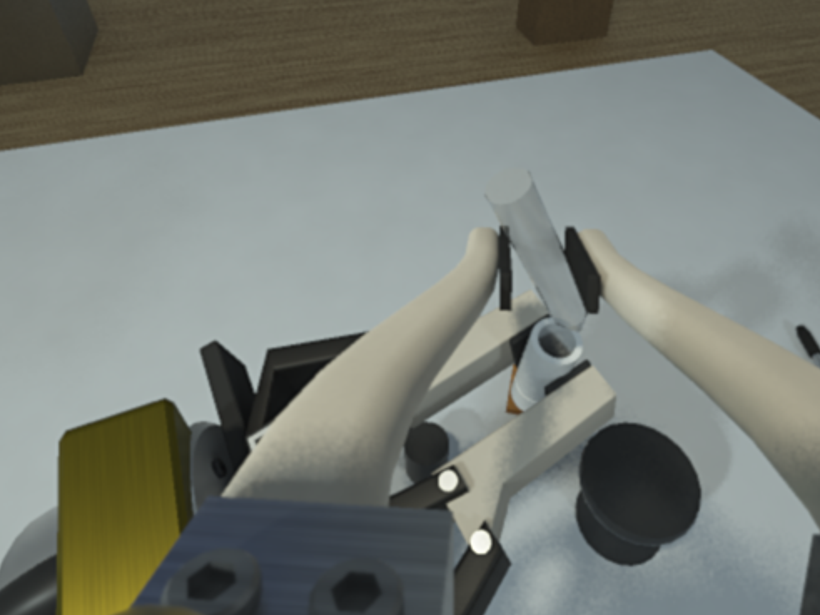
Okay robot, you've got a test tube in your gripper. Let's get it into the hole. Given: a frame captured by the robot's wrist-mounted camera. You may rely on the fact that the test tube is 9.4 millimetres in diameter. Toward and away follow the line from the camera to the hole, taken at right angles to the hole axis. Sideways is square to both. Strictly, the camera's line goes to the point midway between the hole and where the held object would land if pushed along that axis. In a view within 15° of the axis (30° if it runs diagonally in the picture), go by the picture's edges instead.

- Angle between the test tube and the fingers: 58°
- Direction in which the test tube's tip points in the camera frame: [0.40, 0.64, 0.65]
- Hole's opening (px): (556, 340)
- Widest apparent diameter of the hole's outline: 40 px
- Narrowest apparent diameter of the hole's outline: 33 px
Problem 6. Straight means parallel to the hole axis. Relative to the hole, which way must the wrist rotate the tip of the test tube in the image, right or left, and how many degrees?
Left, 26 degrees
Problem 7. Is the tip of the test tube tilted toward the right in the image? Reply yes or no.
yes
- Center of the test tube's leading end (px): (578, 327)
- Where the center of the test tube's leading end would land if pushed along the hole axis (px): (570, 342)
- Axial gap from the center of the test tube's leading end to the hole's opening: 8.0 mm
